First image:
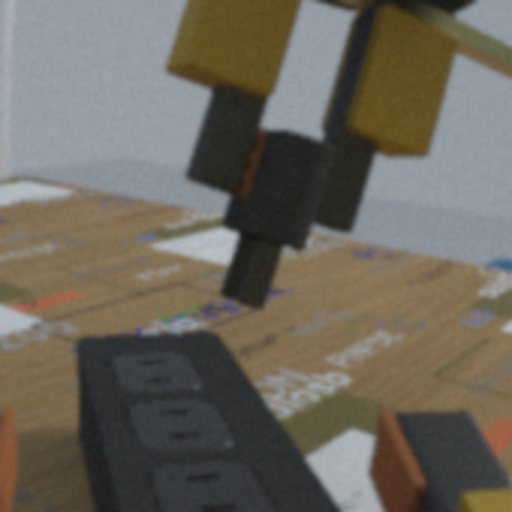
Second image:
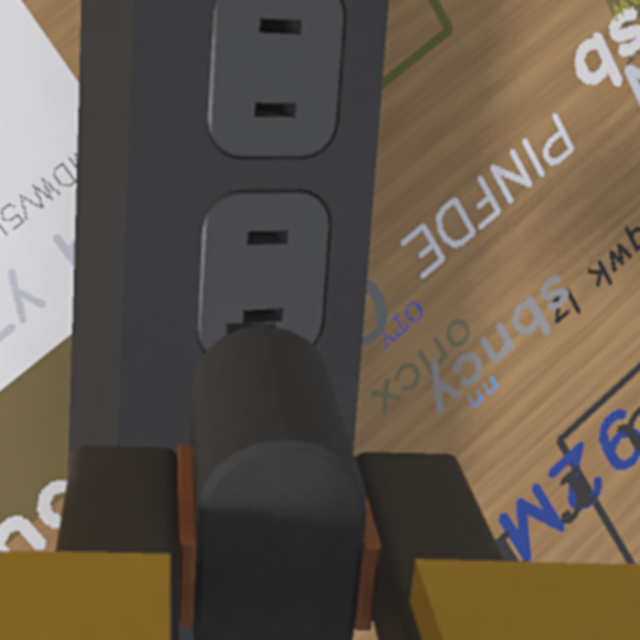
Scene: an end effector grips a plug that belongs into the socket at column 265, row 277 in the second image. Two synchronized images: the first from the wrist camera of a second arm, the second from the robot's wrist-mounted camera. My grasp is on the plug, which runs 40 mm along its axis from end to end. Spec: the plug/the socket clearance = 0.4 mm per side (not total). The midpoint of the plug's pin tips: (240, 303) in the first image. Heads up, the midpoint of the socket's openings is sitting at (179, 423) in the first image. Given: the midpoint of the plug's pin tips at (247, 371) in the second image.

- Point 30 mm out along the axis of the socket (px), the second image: (362, 331)

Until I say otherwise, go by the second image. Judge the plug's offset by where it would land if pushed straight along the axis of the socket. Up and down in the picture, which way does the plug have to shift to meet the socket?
Up

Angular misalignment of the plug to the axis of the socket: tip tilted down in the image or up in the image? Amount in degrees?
Up, 9 degrees

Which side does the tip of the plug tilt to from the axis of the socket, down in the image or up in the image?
Up

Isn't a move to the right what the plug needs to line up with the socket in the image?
Yes

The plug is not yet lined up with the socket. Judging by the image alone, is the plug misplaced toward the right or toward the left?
Toward the left
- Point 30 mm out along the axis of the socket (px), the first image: (183, 300)
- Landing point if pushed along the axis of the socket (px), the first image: (234, 409)
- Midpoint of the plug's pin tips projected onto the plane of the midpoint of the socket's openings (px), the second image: (176, 315)

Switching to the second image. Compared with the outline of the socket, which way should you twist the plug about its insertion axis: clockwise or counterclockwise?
Twist it clockwise.
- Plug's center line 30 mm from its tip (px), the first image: (279, 179)
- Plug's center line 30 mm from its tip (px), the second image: (268, 514)

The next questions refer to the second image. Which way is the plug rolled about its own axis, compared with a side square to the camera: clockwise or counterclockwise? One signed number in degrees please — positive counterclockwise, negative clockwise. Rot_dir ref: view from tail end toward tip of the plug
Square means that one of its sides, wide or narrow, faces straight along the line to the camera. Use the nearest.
-10

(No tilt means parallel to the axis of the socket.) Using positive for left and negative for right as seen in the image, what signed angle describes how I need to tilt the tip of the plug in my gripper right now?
19°

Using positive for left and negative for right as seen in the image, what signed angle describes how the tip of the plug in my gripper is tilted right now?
-19°
